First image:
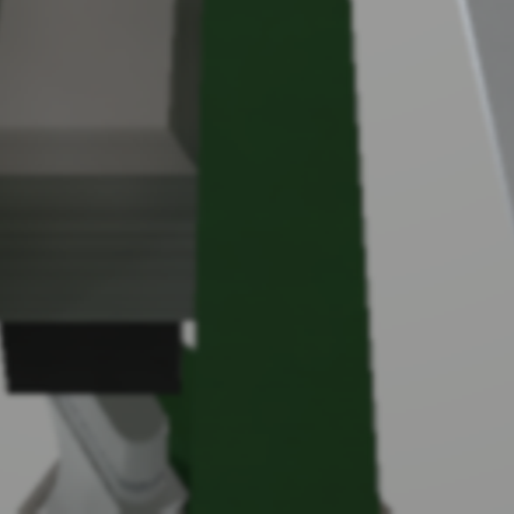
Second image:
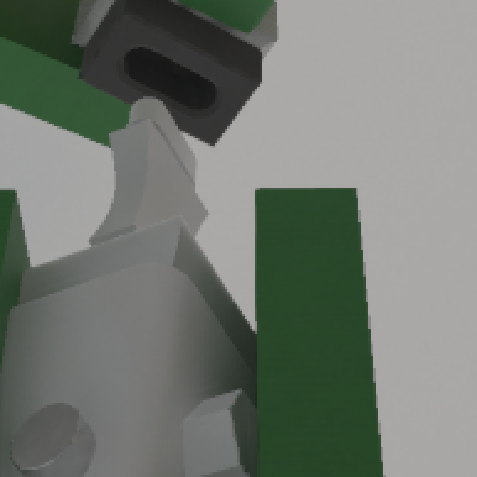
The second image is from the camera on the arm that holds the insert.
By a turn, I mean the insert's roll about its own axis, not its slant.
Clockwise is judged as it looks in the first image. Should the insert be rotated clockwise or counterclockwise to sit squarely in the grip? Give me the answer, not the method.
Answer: counterclockwise

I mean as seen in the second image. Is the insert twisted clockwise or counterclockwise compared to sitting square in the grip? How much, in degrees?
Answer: counterclockwise, 24.9°

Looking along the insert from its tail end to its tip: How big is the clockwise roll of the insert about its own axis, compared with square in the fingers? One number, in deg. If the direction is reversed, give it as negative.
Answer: -24.9

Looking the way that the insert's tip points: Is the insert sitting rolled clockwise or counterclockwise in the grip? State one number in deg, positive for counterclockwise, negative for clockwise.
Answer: 24.9
